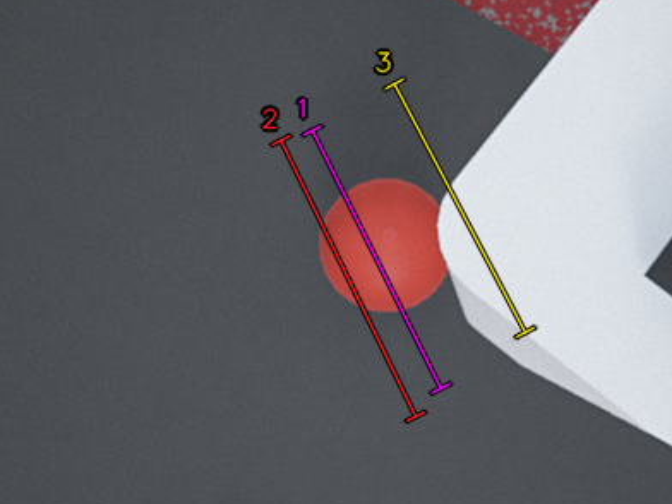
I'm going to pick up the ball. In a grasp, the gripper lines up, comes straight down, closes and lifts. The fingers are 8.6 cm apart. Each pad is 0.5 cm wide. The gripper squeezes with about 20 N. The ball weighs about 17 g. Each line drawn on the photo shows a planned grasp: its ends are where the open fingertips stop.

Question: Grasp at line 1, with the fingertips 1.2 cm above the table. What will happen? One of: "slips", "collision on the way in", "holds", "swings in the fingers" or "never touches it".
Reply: holds
